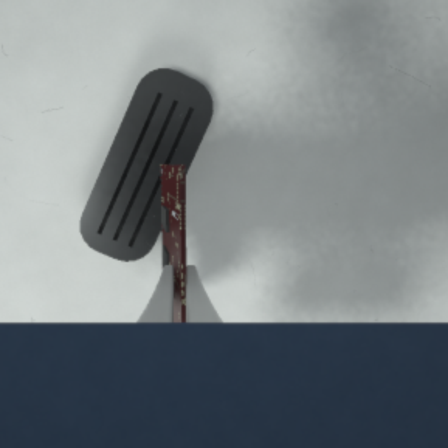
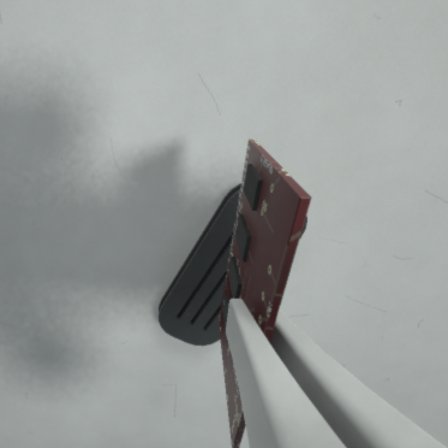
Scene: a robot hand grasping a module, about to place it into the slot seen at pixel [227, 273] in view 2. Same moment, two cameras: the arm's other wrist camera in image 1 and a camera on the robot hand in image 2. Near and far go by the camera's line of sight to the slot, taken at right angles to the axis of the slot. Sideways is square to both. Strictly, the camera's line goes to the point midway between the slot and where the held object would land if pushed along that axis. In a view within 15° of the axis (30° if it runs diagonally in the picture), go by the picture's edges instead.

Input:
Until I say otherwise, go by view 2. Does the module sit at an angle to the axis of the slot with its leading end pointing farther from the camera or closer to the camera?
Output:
closer

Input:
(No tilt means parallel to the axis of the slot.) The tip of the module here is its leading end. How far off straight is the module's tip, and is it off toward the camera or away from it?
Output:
2°, toward the camera

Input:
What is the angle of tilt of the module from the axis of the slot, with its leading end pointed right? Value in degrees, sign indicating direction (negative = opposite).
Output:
6

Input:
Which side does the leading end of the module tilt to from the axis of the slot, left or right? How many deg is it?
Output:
right, 6°

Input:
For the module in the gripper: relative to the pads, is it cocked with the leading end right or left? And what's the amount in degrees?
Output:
right, 9°

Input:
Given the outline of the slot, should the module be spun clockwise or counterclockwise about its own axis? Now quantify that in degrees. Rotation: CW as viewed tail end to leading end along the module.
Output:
clockwise, 25°

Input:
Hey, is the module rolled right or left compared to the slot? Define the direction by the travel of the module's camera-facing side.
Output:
left

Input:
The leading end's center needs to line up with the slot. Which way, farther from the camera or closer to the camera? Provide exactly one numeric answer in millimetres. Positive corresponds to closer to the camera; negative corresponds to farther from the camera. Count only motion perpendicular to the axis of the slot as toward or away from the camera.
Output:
-28.7
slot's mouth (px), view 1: (144, 171)
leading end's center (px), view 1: (163, 254)
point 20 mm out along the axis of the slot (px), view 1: (144, 176)
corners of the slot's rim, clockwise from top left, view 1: (173, 101), (177, 103), (117, 239), (113, 237)
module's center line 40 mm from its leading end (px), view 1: (180, 288)
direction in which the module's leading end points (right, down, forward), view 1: [-0.16, -0.06, 0.99]
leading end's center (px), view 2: (233, 244)
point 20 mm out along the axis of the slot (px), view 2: (236, 299)
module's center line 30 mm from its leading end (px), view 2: (248, 305)
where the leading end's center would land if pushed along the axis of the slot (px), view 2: (218, 214)
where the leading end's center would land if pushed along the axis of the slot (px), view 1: (161, 233)

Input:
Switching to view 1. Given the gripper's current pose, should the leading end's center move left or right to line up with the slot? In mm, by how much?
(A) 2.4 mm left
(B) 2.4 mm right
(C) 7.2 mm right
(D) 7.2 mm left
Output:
D

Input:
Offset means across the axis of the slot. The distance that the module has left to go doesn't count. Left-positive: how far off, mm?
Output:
-7.2 mm
